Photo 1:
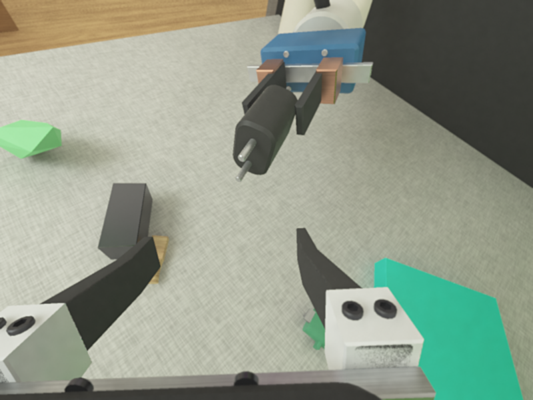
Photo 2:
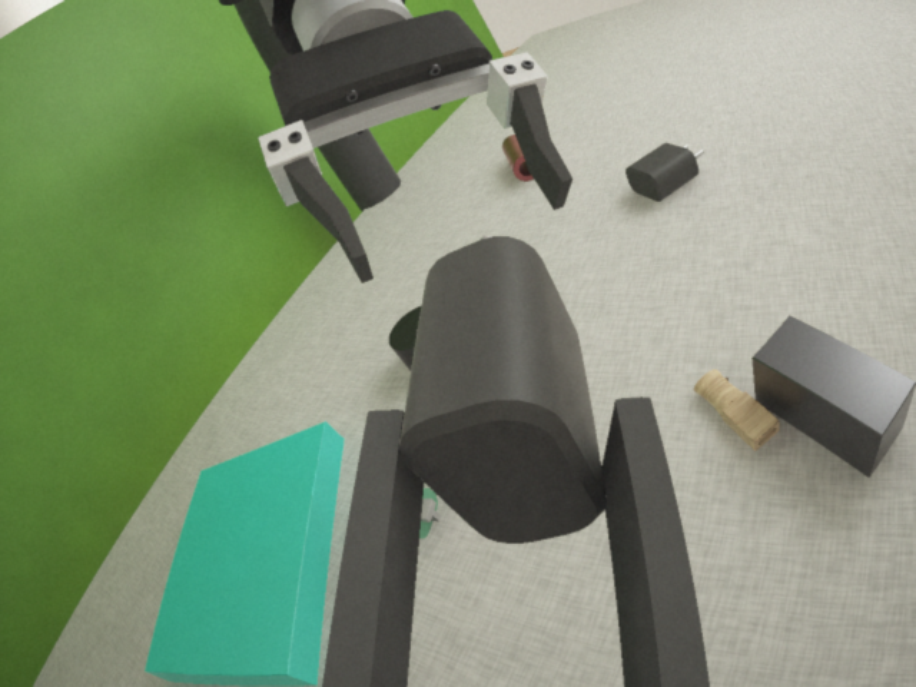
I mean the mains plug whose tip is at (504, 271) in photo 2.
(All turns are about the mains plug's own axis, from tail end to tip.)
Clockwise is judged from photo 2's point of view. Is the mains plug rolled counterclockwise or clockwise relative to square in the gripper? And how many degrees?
22 deg counterclockwise
